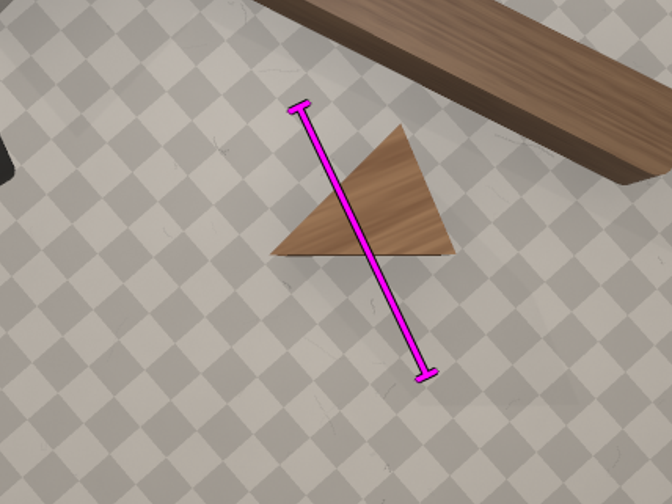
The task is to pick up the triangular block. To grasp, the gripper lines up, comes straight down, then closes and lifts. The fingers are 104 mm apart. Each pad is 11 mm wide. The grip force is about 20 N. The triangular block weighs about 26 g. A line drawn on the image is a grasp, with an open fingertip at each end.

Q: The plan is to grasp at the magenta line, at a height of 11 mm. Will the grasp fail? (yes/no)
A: no
